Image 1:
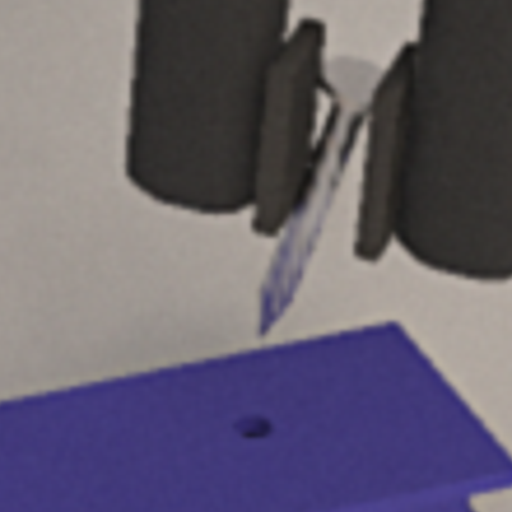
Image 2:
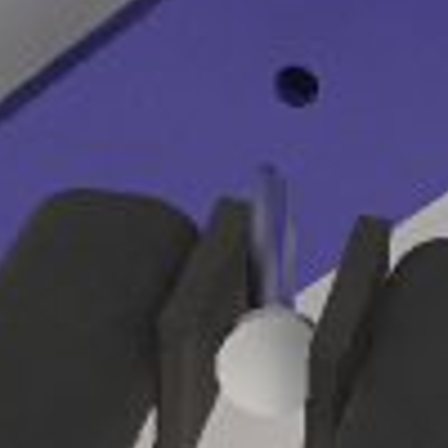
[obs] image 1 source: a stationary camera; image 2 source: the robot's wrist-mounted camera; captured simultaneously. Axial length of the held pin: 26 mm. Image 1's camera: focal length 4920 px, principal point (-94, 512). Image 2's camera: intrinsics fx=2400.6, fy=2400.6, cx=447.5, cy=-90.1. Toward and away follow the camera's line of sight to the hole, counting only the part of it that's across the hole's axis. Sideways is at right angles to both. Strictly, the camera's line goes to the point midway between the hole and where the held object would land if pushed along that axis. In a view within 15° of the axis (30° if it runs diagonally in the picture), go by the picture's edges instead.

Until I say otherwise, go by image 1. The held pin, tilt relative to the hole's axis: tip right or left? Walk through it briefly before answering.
Tip at (259, 336)
20 mm back along its center line: (335, 144)
If it were straight, that would be at (280, 132)
The difference has a component of 56.3 px right
At about 12.37 px/mm, that's 56.3 / 12.37 = 4.6 mm
Its rear end leans asin(4.6 / 20) = 13° that way, so its tip points left
So: left
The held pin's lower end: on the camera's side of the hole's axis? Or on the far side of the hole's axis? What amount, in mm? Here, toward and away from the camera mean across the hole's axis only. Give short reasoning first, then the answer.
Image 1: tip at (259, 336), hole at (253, 427)
Image 2: tip at (266, 165), hole at (296, 86)
Let g be the gap along the axis, d the offset away from image 1's camera, and s the offset to the right in image 1
s ≈ -0.2 mm
In image 1 it looks 7.6 mm out along the axis: 0.82 g + 0.58 d = 7.6
In image 2 it looks 5.7 mm out along the axis: 0.47 g - 0.73 d - 0.5 s = 5.7
Solving: g = 10.1 mm, d = -1.2 mm
So: camera's side, 1.2 mm
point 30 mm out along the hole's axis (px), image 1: (283, 126)
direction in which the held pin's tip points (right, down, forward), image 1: [-0.26, 0.75, 0.60]
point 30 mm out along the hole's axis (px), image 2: (196, 302)
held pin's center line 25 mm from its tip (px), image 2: (273, 353)
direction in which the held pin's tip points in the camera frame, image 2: [-0.09, -0.33, 0.94]
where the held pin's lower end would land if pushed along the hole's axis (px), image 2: (296, 100)
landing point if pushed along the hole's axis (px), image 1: (249, 434)
